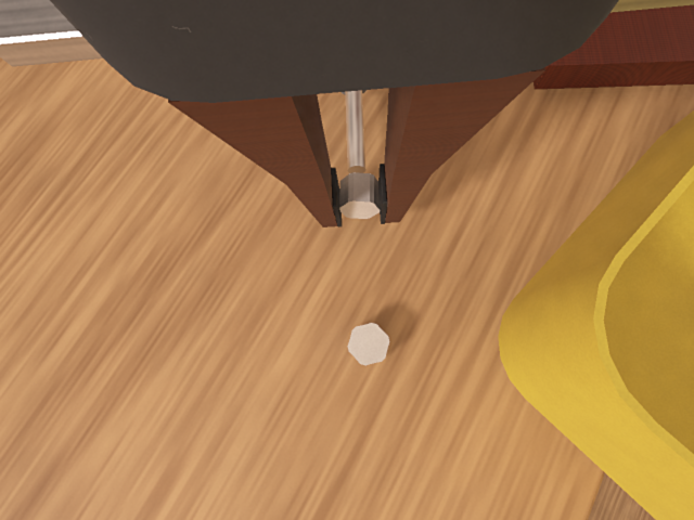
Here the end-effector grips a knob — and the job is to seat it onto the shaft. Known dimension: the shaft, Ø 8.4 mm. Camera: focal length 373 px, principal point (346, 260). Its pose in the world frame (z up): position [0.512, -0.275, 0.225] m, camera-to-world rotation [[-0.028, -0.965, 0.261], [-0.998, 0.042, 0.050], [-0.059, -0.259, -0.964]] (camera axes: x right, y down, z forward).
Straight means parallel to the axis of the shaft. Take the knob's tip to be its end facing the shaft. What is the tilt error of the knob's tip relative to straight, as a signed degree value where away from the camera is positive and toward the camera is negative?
+4°
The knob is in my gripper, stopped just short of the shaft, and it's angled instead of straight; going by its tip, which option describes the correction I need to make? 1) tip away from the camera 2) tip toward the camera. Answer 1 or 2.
2
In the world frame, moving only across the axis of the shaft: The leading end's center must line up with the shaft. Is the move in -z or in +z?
-z
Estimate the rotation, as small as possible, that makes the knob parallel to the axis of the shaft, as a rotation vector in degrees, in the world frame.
[0, -4, 3]
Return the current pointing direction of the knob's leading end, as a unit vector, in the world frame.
[1.00, -0.05, -0.07]
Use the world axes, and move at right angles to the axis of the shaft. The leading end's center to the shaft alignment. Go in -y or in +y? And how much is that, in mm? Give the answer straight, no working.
+y, 1 mm
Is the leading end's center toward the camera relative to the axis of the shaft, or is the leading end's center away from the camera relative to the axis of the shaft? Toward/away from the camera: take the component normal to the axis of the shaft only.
toward
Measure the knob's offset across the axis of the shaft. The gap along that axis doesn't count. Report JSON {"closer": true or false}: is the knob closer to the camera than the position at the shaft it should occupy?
{"closer": true}
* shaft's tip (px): (356, 170)
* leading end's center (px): (359, 182)
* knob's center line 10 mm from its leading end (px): (359, 202)
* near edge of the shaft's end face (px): (356, 165)
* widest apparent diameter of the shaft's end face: 18 px
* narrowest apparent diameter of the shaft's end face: 9 px
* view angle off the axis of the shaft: 61 deg
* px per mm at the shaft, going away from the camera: 1.1
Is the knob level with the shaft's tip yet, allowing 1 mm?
no
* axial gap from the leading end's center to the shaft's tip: 8 mm
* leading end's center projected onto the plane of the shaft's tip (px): (359, 166)
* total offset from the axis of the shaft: 4 mm
